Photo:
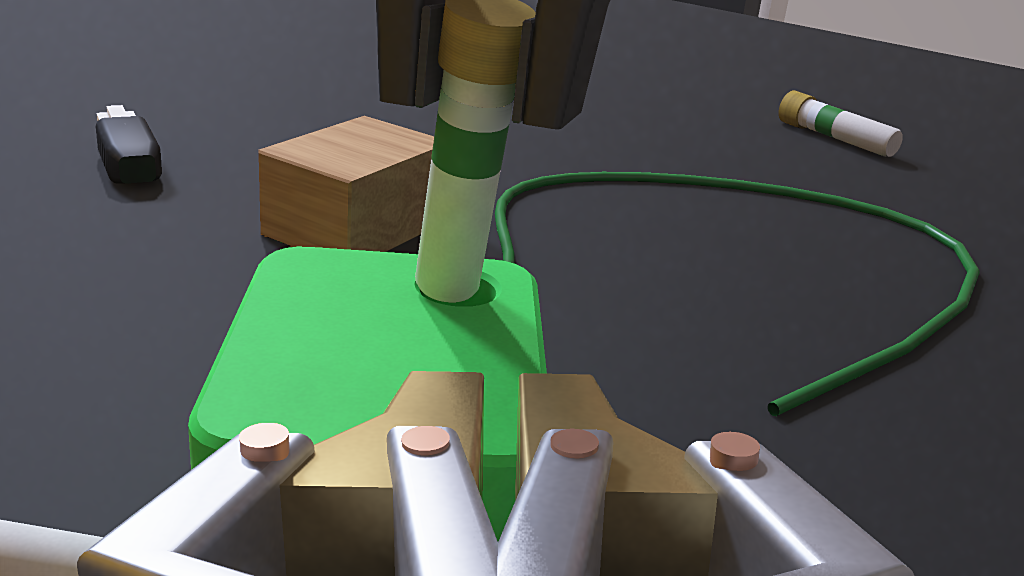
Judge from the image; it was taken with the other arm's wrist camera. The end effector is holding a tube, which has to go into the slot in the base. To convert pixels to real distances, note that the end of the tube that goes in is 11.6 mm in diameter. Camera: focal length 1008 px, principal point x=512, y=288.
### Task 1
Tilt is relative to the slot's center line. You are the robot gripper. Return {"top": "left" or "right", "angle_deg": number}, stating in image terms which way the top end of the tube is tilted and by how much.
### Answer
{"top": "right", "angle_deg": 4.4}

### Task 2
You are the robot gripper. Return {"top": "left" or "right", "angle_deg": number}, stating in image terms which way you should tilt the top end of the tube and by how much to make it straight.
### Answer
{"top": "left", "angle_deg": 4.4}

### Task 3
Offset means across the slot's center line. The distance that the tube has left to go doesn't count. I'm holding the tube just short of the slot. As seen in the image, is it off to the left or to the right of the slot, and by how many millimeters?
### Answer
To the left, 2 mm

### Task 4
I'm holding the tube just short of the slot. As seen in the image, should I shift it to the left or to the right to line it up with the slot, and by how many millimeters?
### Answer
To the right, 2 mm

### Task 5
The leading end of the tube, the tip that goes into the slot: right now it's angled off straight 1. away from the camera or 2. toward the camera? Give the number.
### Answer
1

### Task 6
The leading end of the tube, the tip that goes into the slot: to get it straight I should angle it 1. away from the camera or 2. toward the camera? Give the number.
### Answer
2

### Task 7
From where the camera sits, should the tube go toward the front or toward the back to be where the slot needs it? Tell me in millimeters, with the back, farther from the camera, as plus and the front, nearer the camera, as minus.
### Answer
+2 mm
